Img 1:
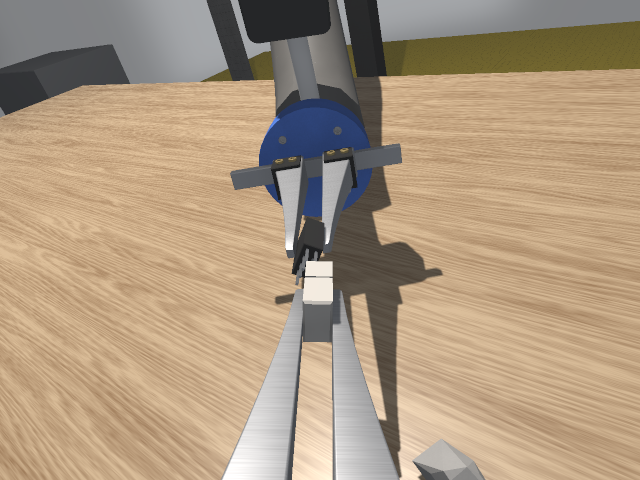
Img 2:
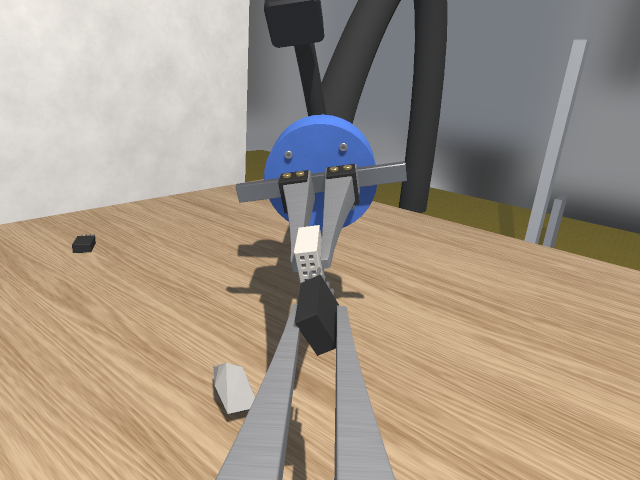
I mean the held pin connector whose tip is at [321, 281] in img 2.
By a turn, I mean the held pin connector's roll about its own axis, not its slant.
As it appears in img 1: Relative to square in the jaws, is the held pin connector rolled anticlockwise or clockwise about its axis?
Clockwise

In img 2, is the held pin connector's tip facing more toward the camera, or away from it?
Away

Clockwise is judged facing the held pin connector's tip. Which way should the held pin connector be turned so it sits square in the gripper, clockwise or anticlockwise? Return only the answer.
Anticlockwise

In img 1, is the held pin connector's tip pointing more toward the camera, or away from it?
Toward

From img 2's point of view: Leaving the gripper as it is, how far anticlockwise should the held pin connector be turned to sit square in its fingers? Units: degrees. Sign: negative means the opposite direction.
-30

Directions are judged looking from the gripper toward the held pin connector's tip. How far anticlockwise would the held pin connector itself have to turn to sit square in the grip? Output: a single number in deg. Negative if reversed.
-30
